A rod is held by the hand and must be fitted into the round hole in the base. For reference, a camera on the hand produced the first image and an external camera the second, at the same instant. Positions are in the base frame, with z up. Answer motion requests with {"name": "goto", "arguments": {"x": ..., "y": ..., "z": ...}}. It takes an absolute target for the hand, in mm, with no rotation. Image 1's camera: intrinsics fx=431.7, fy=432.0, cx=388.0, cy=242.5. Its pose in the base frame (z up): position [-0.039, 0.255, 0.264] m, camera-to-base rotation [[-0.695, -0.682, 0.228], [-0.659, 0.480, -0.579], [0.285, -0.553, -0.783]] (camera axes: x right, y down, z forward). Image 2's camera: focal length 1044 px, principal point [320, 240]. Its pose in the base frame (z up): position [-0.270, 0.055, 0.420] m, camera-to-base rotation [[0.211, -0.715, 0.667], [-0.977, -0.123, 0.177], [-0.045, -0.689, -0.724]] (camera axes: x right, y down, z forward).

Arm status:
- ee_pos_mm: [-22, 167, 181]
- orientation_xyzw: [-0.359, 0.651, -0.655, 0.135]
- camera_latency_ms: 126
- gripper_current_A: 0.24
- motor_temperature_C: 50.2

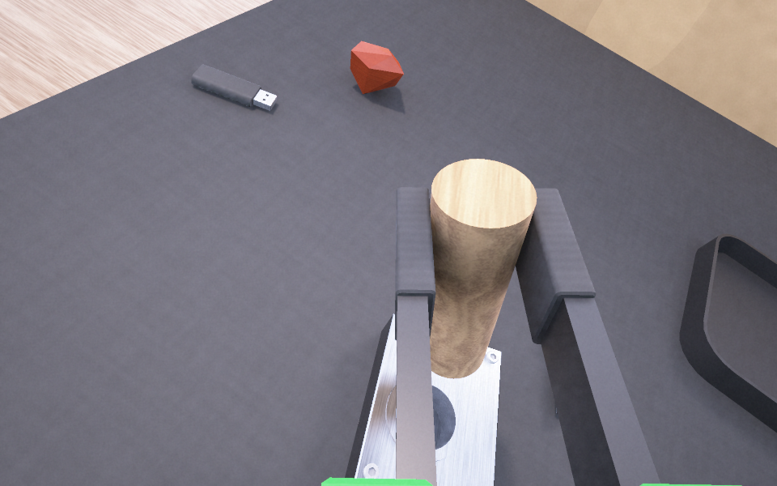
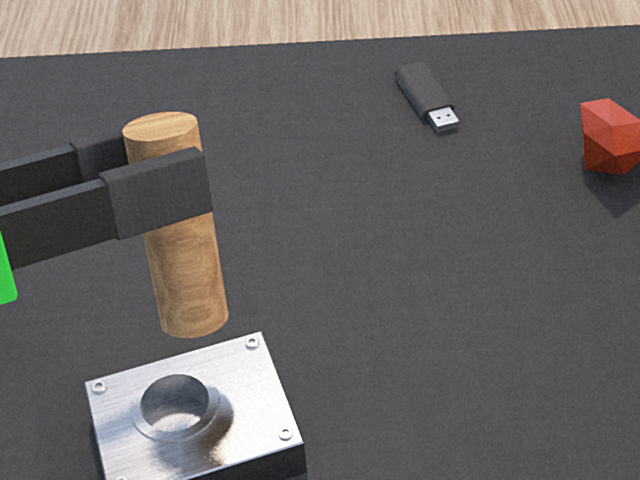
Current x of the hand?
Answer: -22 mm
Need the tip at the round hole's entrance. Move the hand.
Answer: {"name": "goto", "arguments": {"x": -35, "y": 176, "z": 144}}
